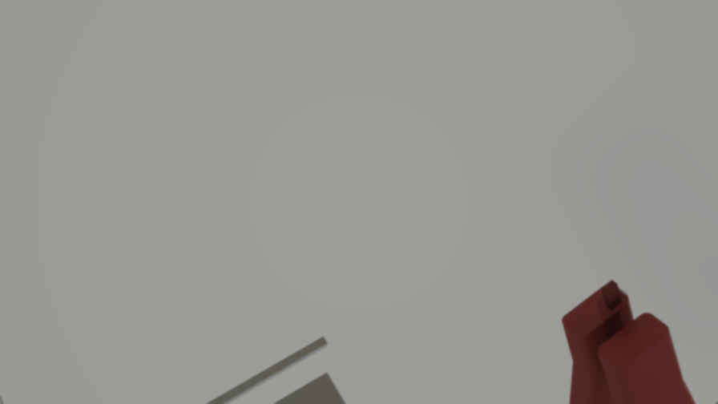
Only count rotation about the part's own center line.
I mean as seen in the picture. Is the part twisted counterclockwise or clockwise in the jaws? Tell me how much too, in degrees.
0°
